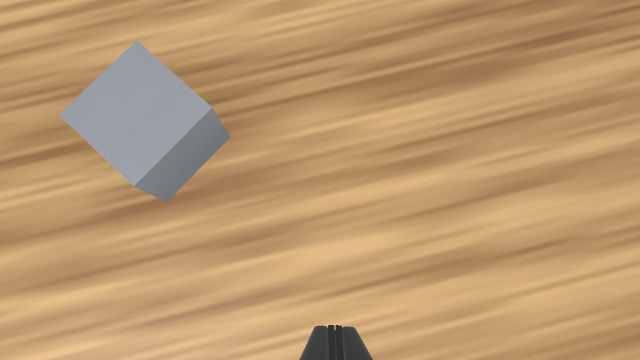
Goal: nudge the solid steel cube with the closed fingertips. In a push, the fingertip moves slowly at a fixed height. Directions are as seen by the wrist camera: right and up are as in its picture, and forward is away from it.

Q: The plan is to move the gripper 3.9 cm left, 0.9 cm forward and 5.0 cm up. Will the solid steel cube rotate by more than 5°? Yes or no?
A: Yes

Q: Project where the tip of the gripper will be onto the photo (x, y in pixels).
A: (187, 133)
